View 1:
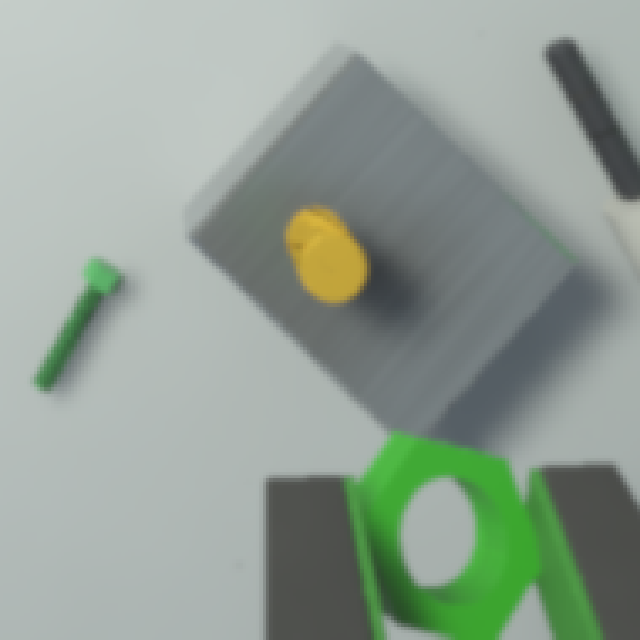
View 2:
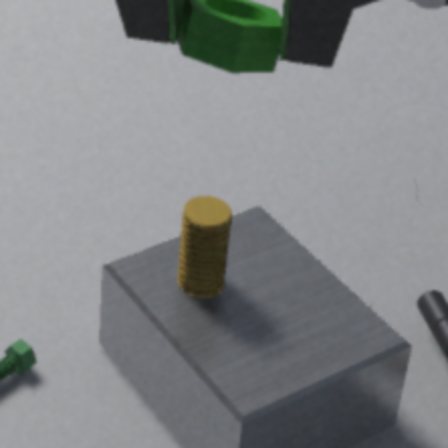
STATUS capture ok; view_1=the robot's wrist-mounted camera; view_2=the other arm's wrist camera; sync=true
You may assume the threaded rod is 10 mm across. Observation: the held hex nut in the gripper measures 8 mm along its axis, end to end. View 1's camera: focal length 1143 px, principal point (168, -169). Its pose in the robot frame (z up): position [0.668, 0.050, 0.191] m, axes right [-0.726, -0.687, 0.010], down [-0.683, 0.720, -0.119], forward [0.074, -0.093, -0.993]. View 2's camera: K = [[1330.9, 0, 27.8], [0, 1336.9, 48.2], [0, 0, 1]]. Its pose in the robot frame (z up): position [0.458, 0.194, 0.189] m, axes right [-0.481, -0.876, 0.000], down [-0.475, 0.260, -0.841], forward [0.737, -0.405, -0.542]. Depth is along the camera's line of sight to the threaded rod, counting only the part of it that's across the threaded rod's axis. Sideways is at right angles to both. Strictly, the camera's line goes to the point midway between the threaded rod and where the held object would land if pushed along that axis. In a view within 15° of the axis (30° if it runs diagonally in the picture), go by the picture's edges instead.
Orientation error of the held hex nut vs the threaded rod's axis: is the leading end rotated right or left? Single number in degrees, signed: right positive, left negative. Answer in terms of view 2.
-9

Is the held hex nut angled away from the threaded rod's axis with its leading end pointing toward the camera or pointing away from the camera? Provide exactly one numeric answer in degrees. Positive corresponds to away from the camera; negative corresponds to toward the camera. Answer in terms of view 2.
-15

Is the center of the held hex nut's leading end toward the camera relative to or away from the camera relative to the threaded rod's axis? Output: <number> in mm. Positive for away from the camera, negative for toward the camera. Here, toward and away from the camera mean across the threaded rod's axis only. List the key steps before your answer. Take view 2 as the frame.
View 2: leading end at (223, 55), threaded rod at (207, 209)
View 1: leading end at (425, 526), threaded rod at (334, 269)
Let g be the gap along the axis, d the offset away from view 2's camera, and s the offset to the right in view 2
s ≈ 0.3 mm
In view 2 it looks 26.2 mm out along the axis: 0.77 g + 0.63 d = 26.2
In view 1 it looks 25.7 mm out along the axis: 0.28 g - 0.88 d + 0.37 s = 25.7
Solving: g = 45.9 mm, d = -14.5 mm
So: -14.5
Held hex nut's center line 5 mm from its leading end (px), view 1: (442, 534)
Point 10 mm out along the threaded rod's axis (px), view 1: (345, 288)
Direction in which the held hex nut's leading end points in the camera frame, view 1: [-0.12, 0.39, 0.91]
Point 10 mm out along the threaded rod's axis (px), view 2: (211, 169)
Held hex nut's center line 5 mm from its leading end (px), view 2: (230, 28)
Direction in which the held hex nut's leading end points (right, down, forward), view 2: [-0.20, 0.93, 0.32]
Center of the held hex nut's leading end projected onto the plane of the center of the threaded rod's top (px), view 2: (204, 258)
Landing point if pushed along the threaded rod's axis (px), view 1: (351, 372)
